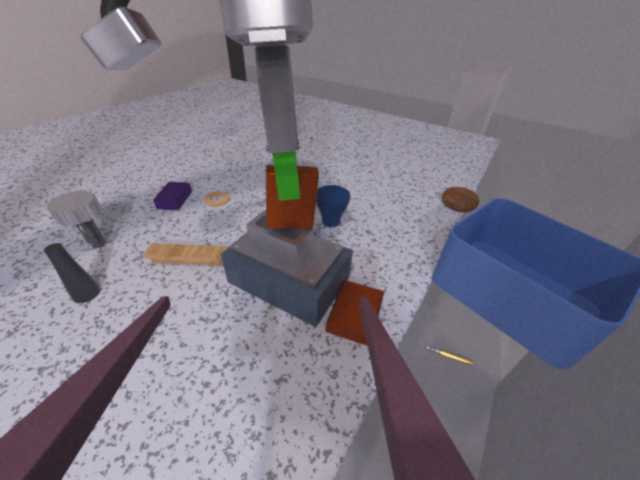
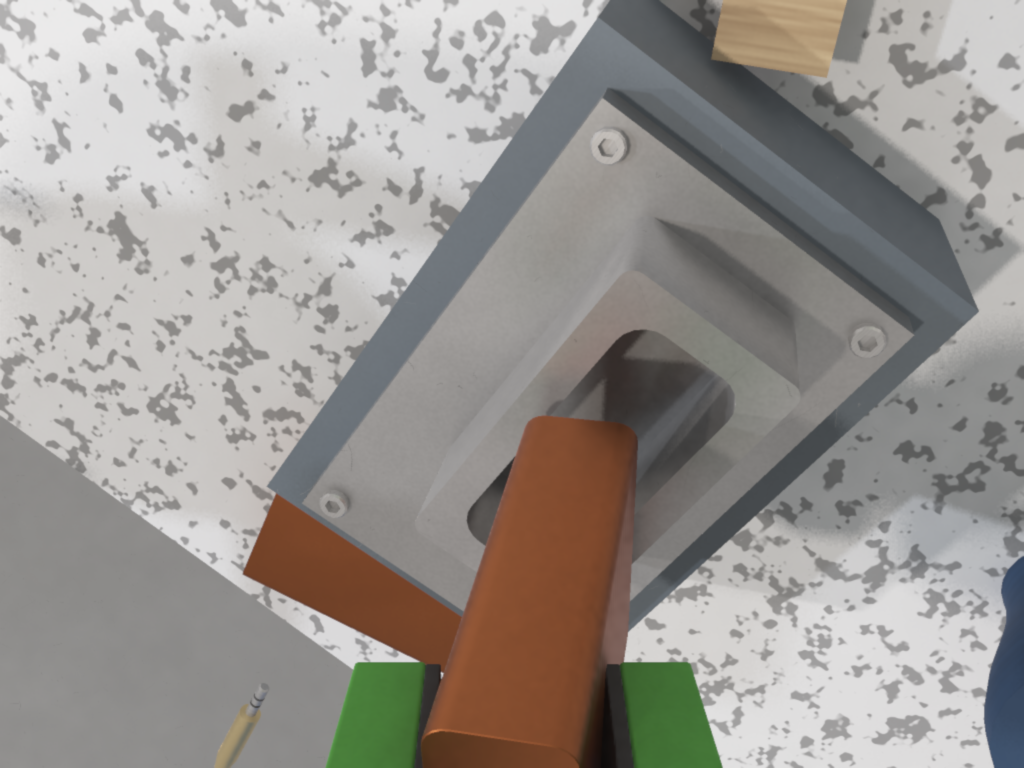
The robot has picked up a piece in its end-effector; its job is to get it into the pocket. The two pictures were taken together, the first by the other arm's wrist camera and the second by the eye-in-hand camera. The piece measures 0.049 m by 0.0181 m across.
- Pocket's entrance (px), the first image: (279, 226)
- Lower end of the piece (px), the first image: (290, 223)
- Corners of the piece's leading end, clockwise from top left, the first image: (266, 217), (312, 218), (313, 228), (266, 227)
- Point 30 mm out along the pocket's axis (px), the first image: (277, 203)
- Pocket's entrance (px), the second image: (593, 466)
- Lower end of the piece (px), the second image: (579, 538)
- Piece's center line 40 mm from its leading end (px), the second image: (536, 727)
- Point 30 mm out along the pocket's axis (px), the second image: (565, 578)
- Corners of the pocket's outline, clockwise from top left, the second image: (637, 315), (750, 398), (555, 593), (454, 525)
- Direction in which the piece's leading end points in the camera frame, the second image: [0.20, -0.53, 0.82]
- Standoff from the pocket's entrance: 0.0053 m
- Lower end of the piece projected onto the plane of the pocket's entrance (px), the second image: (583, 520)
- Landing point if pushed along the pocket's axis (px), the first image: (290, 226)
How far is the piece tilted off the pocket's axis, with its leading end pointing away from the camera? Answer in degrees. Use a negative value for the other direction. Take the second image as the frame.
-4
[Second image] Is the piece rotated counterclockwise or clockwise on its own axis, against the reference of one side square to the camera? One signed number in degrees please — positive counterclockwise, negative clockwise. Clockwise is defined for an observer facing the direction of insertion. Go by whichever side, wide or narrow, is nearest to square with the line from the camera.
9
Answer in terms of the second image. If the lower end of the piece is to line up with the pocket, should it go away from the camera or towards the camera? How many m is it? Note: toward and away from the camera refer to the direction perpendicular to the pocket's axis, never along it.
Towards, 0.0114 m
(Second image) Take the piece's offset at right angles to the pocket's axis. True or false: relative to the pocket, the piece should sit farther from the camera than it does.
False
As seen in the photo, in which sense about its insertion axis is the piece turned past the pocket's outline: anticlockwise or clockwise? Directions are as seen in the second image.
anticlockwise
